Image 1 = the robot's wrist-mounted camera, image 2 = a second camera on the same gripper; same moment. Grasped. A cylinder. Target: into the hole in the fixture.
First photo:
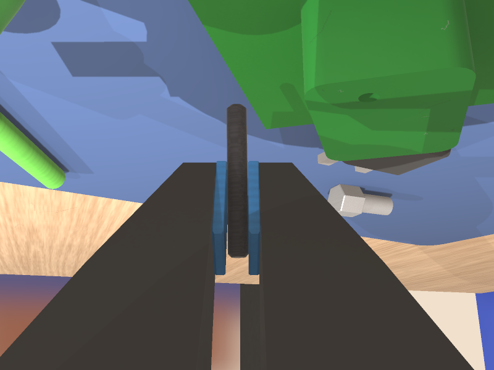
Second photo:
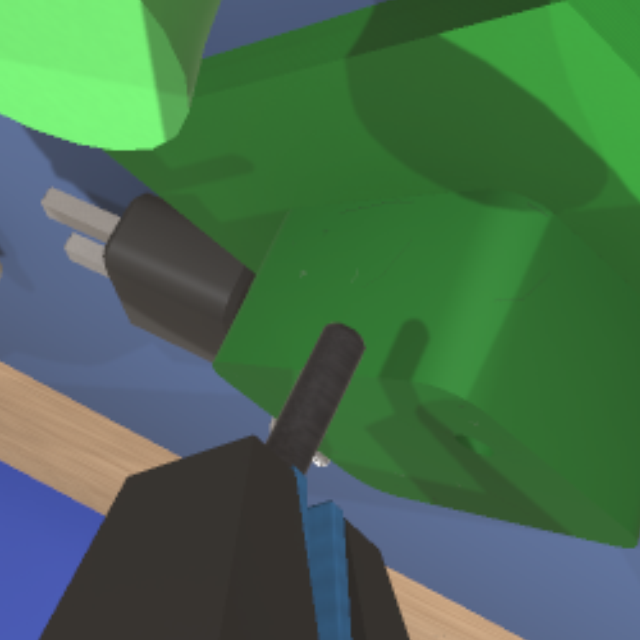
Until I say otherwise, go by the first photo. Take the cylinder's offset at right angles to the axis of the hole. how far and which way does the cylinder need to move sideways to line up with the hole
31.4 mm right
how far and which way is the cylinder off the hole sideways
31.4 mm left
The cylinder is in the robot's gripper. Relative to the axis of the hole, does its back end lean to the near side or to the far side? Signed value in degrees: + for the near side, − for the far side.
-4.2
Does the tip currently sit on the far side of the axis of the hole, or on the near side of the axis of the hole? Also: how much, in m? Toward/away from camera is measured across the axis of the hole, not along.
near side, 0.0050 m
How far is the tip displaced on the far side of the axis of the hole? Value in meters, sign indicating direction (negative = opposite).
-0.0050
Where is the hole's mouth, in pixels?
(368, 97)
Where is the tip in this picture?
(236, 106)
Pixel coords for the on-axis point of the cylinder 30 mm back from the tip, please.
(238, 232)
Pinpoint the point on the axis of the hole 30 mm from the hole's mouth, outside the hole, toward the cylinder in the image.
(378, 219)
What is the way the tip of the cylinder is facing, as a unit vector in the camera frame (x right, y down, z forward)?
[-0.02, -0.97, 0.23]
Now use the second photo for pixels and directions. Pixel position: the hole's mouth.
(474, 445)
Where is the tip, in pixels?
(348, 330)
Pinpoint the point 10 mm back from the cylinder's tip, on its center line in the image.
(303, 422)
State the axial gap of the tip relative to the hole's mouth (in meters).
0.0027 m
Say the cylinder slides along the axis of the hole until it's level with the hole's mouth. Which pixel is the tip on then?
(358, 307)
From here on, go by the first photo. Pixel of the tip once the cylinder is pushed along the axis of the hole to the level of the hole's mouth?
(236, 96)
